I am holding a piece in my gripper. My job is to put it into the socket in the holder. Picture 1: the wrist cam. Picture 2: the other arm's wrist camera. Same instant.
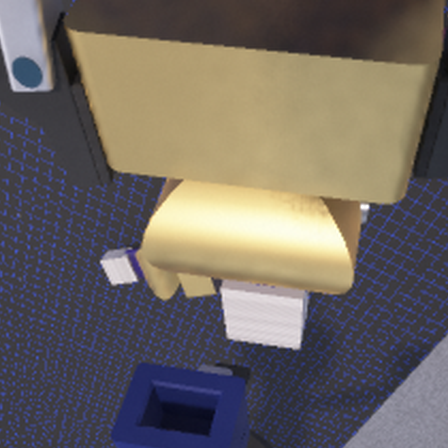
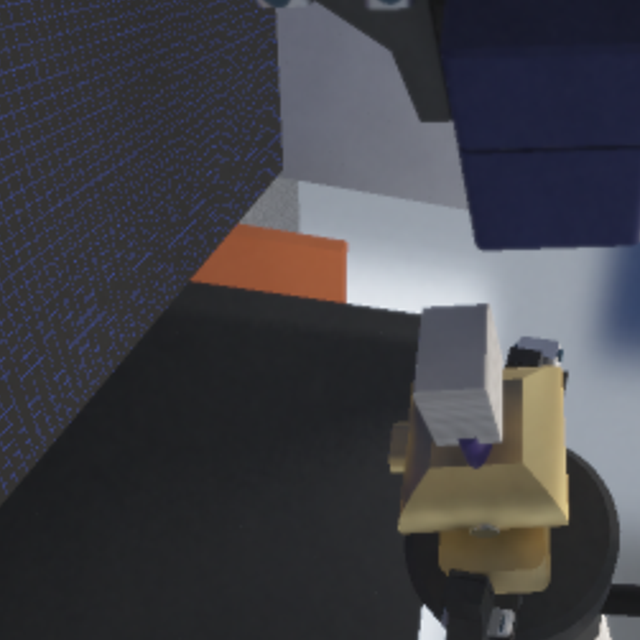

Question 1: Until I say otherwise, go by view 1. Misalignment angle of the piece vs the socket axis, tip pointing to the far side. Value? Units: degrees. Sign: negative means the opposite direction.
1.9
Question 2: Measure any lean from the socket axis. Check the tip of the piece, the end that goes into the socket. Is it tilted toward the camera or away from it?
Away from it
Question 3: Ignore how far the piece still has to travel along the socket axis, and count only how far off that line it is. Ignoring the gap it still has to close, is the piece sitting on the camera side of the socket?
No
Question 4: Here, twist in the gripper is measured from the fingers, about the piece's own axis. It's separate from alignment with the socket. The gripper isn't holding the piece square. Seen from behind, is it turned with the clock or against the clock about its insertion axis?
It's turned with the clock.
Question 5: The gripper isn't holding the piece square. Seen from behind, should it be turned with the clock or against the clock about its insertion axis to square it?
It should be turned against the clock.
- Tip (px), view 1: (268, 325)
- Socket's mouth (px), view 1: (180, 408)
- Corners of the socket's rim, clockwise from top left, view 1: (153, 383), (219, 393), (208, 434), (139, 423)
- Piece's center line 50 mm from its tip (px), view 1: (264, 184)
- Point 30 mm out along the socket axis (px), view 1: (162, 351)
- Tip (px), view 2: (452, 346)
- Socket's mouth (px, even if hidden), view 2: (554, 176)
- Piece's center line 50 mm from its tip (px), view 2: (488, 452)
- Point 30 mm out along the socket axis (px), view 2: (557, 279)
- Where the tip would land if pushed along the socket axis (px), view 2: (433, 279)
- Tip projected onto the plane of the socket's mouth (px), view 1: (268, 364)
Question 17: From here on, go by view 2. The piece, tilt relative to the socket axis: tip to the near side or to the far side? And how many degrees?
Far side, 0.3 degrees
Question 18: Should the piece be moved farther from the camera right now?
Yes
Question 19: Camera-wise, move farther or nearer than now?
Farther
